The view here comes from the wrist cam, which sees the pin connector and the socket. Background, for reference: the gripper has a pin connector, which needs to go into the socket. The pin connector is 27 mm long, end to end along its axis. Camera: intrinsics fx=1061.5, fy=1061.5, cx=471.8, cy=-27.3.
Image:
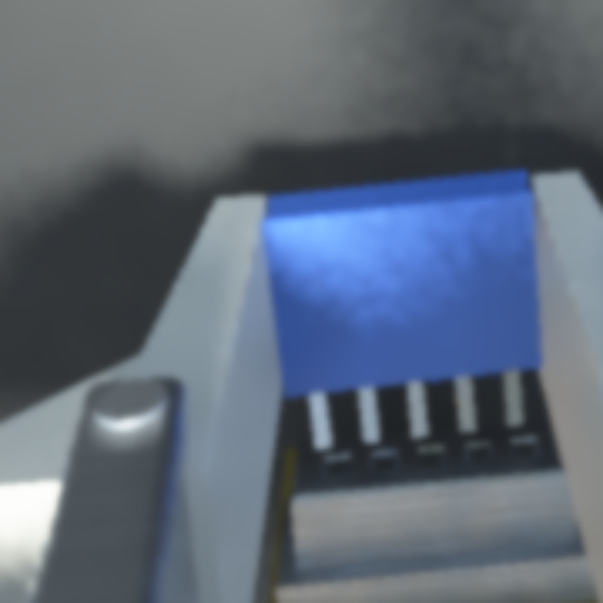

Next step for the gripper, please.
Shift the pin connector 1.1 mm to the right. Then slide it straight in.
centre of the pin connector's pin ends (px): (419, 431)
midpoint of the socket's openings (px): (431, 455)
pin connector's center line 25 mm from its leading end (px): (399, 215)
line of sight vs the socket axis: 52°
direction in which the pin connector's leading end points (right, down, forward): [0.07, 0.97, 0.23]
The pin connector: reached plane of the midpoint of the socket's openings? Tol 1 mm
no
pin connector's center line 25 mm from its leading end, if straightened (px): (407, 216)
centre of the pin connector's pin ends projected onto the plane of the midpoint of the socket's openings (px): (421, 458)
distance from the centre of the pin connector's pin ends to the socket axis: 1.2 mm
